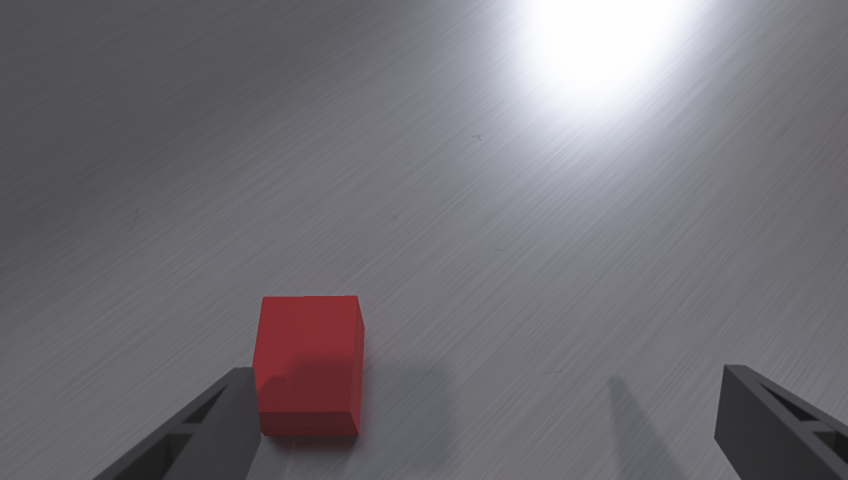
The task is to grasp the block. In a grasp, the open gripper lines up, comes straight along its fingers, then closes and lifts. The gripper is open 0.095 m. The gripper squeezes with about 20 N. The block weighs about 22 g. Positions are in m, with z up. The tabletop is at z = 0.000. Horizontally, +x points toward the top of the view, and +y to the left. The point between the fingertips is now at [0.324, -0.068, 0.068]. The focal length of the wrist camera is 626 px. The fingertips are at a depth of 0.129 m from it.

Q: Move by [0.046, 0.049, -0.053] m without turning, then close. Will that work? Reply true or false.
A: true

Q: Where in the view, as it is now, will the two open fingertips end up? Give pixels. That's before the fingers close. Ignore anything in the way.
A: [167, 316] and [464, 314]
